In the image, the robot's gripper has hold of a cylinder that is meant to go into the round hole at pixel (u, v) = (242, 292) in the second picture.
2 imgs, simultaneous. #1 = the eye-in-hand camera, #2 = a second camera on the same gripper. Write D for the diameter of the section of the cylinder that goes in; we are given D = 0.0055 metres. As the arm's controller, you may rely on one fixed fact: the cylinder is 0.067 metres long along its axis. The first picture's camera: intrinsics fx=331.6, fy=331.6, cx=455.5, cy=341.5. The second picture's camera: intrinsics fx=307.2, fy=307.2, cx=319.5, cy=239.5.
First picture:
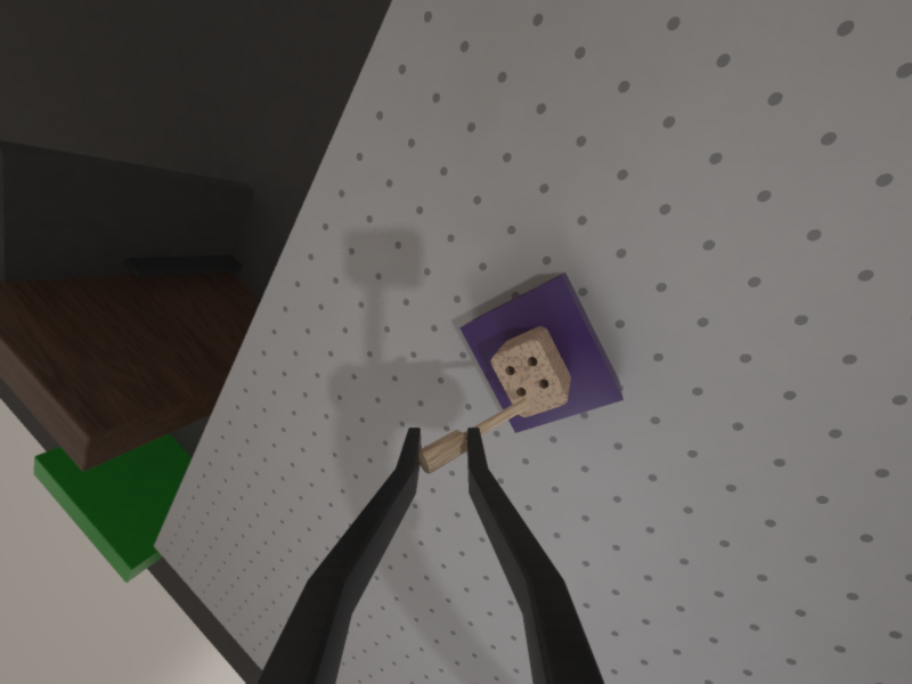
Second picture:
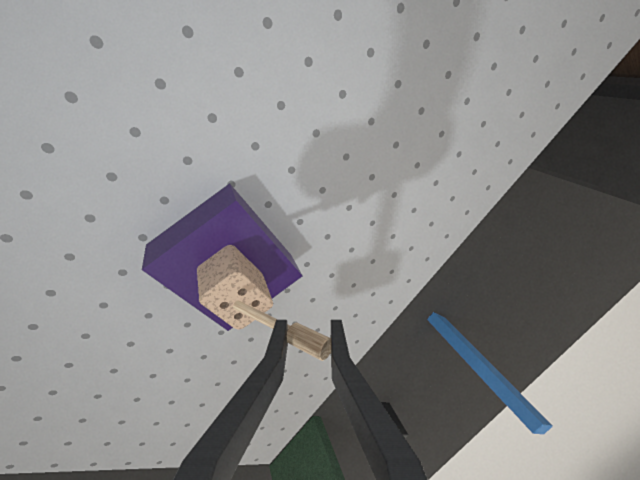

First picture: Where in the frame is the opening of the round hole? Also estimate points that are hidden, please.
(521, 392)
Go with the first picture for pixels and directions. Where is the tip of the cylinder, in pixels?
(526, 403)
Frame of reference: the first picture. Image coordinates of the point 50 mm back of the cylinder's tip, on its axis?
(453, 444)
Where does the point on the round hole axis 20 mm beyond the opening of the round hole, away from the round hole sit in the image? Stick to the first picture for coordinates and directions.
(514, 407)
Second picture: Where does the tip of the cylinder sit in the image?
(236, 304)
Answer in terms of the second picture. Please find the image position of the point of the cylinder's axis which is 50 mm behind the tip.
(299, 336)
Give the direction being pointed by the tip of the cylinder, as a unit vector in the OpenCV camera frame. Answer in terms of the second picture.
[-0.79, -0.20, 0.57]
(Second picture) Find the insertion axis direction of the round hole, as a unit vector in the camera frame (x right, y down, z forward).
[-0.36, -0.49, 0.79]
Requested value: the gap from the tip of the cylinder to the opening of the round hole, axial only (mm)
11 mm
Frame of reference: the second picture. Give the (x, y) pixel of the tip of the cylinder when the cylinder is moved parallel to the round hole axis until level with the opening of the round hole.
(234, 293)
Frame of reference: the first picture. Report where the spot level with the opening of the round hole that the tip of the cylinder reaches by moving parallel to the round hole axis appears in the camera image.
(529, 394)
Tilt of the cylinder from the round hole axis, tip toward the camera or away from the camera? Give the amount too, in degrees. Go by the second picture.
away, 7°
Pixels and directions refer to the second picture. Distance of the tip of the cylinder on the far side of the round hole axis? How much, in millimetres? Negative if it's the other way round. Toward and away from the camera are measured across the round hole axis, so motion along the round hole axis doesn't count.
-1
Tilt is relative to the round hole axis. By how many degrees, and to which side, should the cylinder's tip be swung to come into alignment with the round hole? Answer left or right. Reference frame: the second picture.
32 degrees, right
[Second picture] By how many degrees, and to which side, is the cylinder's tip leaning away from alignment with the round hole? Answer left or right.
32 degrees, left
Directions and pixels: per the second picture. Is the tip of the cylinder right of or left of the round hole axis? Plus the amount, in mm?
left, 5 mm
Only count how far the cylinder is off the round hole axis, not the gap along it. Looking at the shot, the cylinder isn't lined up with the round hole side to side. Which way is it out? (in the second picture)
Left
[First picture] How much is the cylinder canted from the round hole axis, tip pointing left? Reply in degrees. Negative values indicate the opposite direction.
-27
